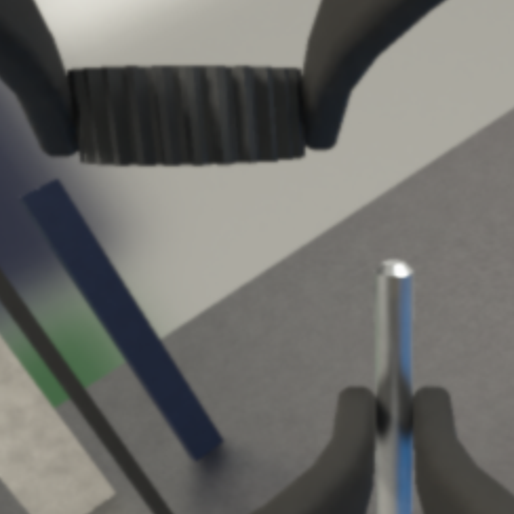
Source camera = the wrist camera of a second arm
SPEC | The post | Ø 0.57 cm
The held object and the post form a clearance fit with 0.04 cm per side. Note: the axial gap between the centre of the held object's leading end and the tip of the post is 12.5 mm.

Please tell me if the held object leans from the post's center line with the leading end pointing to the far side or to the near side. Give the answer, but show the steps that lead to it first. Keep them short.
If it were straight, the held object would be seen about 84° from end-on
It's seen about 87° from end-on
Its rear end leans 87 - 84 = 3° to the far side, so its leading end points to the near side
Answer: Near side
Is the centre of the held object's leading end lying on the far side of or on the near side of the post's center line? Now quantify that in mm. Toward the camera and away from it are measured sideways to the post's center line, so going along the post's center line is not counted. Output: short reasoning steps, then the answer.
Leading end at (196, 158), post at (393, 262)
Gap along the axis ≈ 12.5 mm
Pushed straight on, it lands at (204, 240)
Its miss has a component of 27.2 px to the far side
Scale that way ≈ 1.46 px/mm
Offset = 27.2 / 1.46 = 18.6 mm
Answer: 18.6 mm to the far side
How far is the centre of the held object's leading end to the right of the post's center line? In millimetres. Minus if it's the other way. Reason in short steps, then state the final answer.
Leading end at (196, 158), post at (393, 262)
Gap along the axis ≈ 12.5 mm
Pushed straight on, it lands at (204, 240)
Its miss has a component of 187.2 px left
Scale that way ≈ 6.71 px/mm
Offset = 187.2 / 6.71 = 27.9 mm
Answer: -27.9
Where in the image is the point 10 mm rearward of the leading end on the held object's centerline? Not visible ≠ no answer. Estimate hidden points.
(189, 87)
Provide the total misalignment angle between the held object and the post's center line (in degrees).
3
